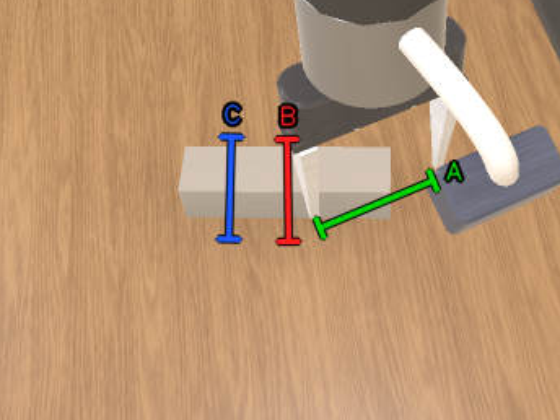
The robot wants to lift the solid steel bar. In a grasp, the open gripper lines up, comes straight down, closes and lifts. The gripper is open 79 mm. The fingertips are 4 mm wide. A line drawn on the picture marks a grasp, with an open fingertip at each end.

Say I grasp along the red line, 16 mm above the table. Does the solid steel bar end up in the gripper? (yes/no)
yes
